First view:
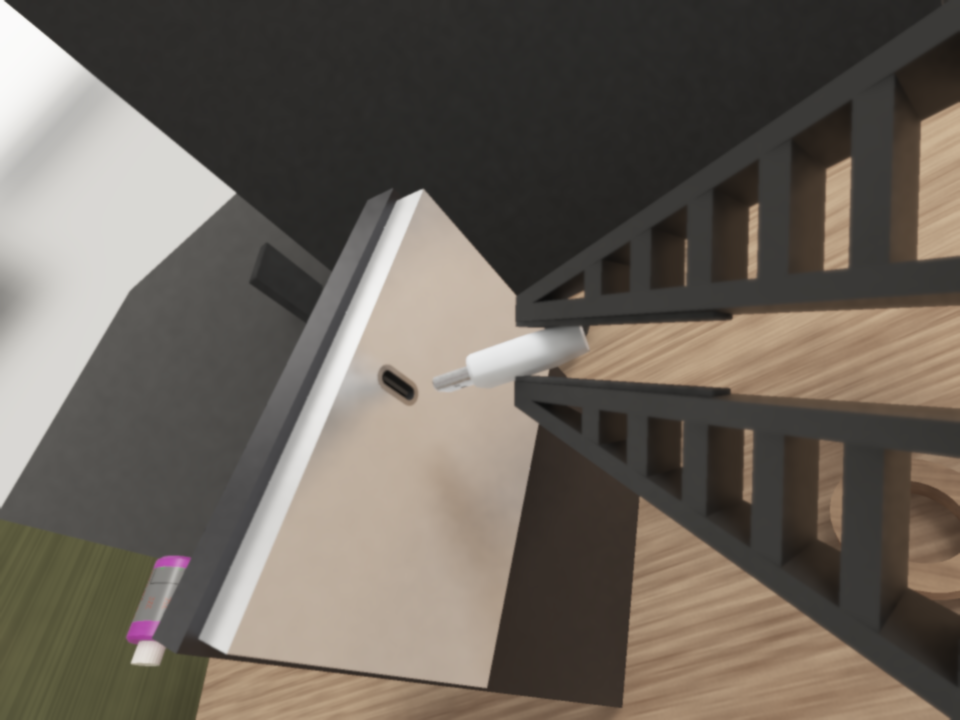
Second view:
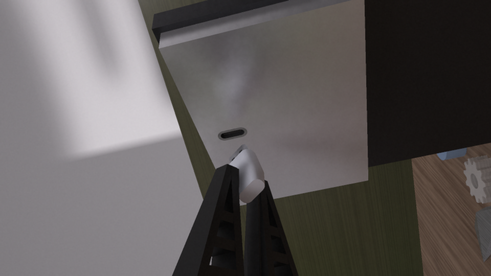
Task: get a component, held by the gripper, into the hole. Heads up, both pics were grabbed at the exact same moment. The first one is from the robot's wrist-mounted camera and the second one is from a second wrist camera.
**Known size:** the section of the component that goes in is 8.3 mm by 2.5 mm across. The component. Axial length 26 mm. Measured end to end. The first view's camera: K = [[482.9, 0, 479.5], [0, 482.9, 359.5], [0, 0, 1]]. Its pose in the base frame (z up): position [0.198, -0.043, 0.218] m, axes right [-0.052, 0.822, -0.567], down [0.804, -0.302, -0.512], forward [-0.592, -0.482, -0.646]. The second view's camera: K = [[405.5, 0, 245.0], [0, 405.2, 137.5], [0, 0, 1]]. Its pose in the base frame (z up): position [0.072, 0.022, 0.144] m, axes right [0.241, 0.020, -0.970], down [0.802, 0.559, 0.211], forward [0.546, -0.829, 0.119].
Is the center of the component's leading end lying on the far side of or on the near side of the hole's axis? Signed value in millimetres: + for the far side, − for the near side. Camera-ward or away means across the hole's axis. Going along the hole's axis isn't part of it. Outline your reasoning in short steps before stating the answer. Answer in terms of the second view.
The second view: tip at (238, 153), hole at (232, 133)
The first view: tip at (441, 385), hole at (398, 385)
Let g be the gap along the axis, d the offset away from the second view's camera, and s the offset to the right in the second view
s ≈ 1.4 mm
In the second view it looks 6.8 mm out along the axis: 0.72 g + 0.69 d = 6.8
In the first view it looks 7.4 mm out along the axis: 0.68 g - 0.52 d + 0.52 s = 7.4
Solving: g = 9.6 mm, d = -0.2 mm
Final answer: -0.2

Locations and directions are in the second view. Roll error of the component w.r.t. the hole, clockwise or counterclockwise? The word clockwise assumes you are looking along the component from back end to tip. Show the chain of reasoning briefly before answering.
Across its tip, its midline runs from (230, 161) to (246, 144)
Matched to the hole, that would run from (226, 157) to (249, 149)
So it's rolled about 31° counterclockwise
Final answer: counterclockwise

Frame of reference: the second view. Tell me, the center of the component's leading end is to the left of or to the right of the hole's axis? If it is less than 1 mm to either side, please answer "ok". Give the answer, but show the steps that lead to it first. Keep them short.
Tip at (238, 153), hole at (232, 133)
Gap along the axis ≈ 9.6 mm
Pushed straight in, it lands at (236, 133)
Its miss has a component of 4.0 px right
Scale that way ≈ 2.78 px/mm
Offset = 4.0 / 2.78 = 1.4 mm
Final answer: right

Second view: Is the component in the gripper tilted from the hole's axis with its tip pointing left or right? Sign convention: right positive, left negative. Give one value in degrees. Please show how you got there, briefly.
Tip at (238, 153)
20 mm back along its center line: (248, 181)
If it were straight, that would be at (242, 201)
The difference has a component of 7.6 px right
At about 3.29 px/mm, that's 7.6 / 3.29 = 2.3 mm
Its back end leans asin(2.3 / 20) = 7° that way, so its tip points left
Final answer: -7

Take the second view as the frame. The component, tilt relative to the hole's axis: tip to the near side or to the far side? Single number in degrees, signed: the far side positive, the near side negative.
23

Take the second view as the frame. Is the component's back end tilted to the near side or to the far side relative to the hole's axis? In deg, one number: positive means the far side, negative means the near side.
-23
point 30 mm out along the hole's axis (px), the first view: (537, 369)
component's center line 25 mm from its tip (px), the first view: (578, 339)
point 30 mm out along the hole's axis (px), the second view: (237, 203)
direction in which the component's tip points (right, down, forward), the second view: [-0.17, -0.38, 0.91]
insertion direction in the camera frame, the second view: [-0.07, -0.72, 0.68]
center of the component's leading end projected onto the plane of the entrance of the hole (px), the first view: (403, 389)

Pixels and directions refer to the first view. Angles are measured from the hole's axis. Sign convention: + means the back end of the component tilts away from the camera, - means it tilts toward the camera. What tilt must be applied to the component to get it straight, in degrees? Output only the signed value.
-21
